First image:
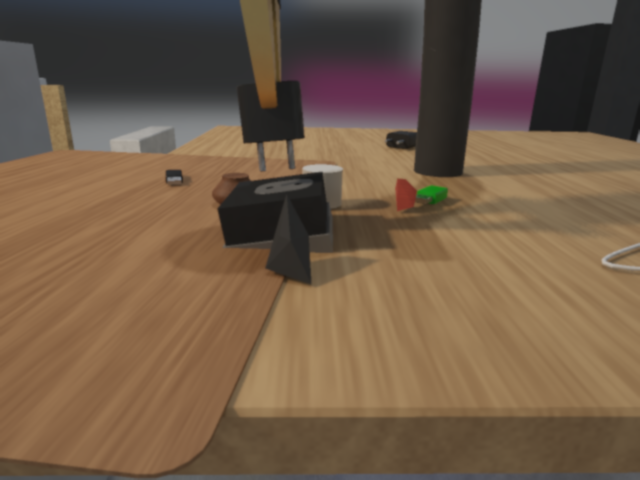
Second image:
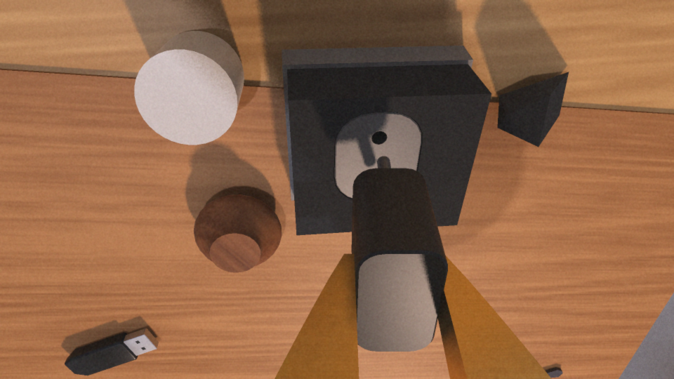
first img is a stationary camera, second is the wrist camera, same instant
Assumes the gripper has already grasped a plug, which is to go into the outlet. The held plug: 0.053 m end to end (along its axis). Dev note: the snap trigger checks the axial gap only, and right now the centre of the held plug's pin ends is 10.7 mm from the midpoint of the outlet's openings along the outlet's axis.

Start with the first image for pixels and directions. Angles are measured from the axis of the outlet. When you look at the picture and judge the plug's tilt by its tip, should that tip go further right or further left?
The tip should go further right.
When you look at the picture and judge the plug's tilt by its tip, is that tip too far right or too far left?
The tip is too far left.
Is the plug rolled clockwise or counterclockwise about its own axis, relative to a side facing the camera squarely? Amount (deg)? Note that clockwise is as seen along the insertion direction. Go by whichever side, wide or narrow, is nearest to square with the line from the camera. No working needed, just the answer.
Clockwise, 6.6°
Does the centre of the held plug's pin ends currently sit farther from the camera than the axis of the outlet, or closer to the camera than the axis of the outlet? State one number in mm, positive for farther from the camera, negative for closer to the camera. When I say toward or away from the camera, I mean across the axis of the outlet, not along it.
0
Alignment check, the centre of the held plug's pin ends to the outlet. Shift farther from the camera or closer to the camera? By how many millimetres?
0 mm
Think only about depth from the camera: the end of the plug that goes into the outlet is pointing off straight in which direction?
Toward the camera
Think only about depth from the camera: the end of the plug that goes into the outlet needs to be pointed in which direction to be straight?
Away from the camera
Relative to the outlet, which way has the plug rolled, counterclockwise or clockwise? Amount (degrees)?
Counterclockwise, 1.0°
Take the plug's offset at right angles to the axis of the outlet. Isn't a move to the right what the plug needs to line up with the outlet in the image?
Yes
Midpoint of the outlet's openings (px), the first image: [283, 185]
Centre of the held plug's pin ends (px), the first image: [277, 170]
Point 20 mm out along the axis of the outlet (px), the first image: [278, 155]
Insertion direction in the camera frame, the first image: [0.14, 0.93, 0.35]
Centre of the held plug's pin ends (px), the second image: [381, 183]
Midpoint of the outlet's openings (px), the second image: [377, 160]
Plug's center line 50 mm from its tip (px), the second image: [396, 298]
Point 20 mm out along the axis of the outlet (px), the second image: [387, 195]
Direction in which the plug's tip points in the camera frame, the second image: [0.00, -0.59, 0.81]
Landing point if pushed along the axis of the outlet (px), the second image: [376, 165]
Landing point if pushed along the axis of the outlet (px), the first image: [280, 186]
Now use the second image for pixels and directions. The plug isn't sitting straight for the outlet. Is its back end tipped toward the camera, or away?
Toward
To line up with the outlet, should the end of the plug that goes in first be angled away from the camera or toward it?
toward
